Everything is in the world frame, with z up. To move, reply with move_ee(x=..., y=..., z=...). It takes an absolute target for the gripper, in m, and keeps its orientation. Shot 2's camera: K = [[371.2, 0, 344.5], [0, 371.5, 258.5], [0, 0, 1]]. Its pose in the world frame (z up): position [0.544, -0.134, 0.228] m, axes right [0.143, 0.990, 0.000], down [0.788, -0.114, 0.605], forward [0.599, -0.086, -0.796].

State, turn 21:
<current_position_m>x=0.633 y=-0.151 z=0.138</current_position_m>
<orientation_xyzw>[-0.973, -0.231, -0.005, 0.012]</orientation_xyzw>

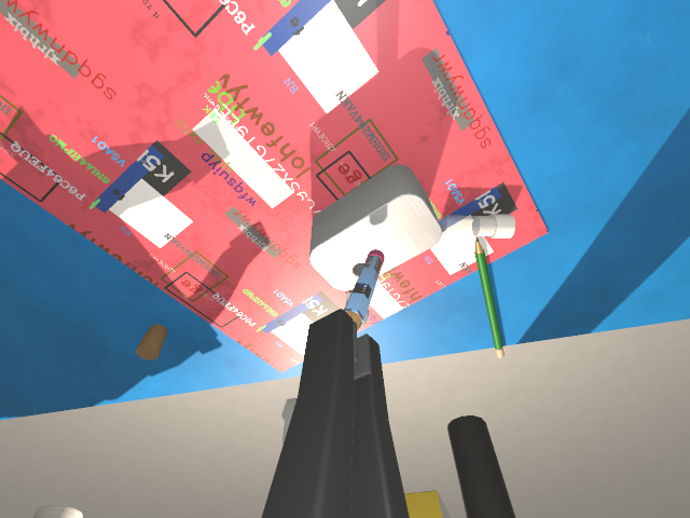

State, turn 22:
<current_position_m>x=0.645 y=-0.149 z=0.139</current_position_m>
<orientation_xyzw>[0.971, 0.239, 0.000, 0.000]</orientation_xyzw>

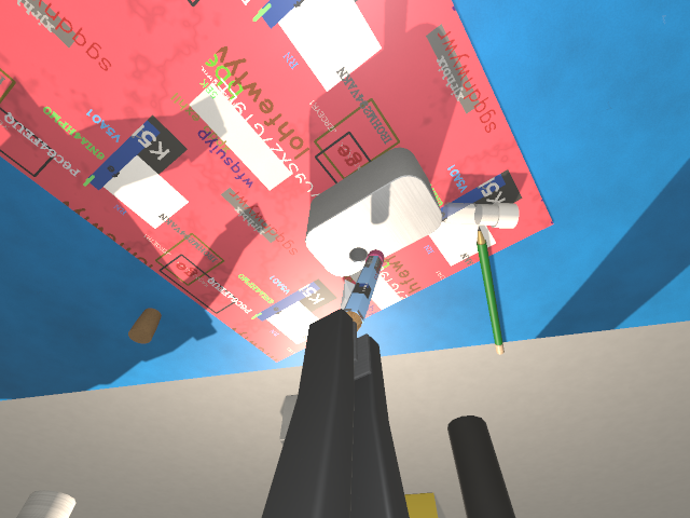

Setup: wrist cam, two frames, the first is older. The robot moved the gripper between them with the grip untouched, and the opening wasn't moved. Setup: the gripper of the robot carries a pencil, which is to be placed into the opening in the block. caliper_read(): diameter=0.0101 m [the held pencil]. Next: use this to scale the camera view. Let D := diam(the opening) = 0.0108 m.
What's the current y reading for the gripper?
-0.149

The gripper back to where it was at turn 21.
move_ee(x=0.633, y=-0.151, z=0.138)

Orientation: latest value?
[0.971, 0.239, 0.000, 0.000]

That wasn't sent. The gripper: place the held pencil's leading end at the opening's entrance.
move_ee(x=0.651, y=-0.160, z=0.128)
